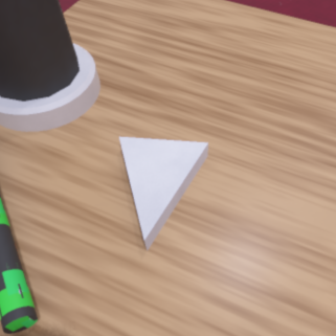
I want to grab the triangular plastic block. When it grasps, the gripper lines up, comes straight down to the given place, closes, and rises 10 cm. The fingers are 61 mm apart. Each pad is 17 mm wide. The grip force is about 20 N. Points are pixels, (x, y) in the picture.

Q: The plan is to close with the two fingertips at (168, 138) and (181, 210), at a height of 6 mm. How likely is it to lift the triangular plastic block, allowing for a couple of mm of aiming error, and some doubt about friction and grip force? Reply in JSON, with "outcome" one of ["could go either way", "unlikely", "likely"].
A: {"outcome": "could go either way"}
